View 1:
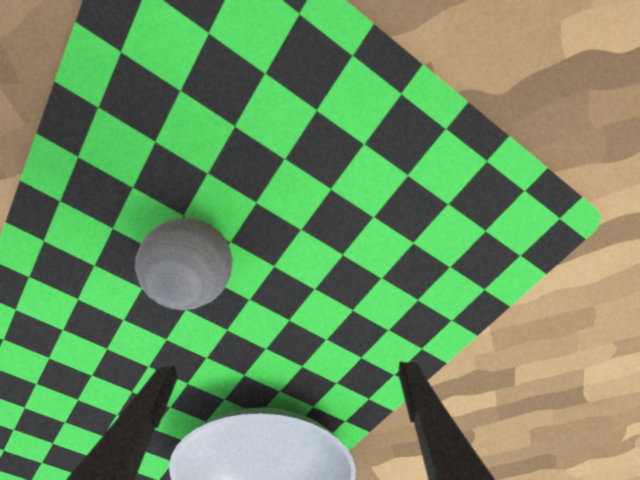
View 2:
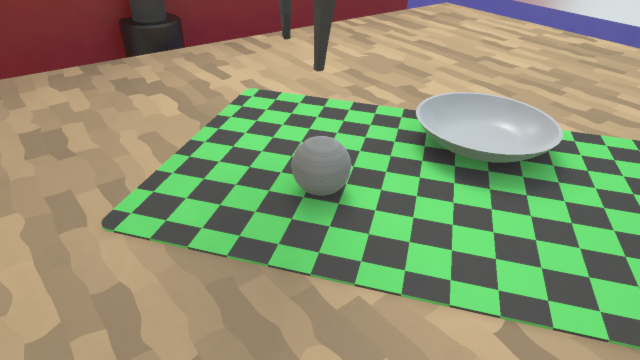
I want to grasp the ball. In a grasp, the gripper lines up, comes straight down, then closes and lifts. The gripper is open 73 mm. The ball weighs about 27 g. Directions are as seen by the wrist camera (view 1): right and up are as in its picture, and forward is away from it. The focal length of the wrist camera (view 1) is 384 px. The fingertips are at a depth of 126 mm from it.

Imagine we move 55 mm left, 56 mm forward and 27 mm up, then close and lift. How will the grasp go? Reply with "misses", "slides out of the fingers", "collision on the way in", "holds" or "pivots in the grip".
holds

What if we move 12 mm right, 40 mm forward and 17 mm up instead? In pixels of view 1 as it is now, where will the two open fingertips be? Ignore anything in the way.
(238, 301) and (406, 298)

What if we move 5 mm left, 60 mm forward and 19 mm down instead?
(212, 368) and (363, 365)

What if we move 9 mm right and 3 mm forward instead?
(207, 368) and (423, 363)

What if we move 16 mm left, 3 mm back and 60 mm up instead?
(123, 186) and (351, 183)

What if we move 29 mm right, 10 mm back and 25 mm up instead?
(259, 300) and (500, 295)

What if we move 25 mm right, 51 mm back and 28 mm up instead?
(207, 319) and (580, 312)

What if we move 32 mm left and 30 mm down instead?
(79, 463) and (301, 458)

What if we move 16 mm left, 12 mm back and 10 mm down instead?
(109, 417) and (354, 412)
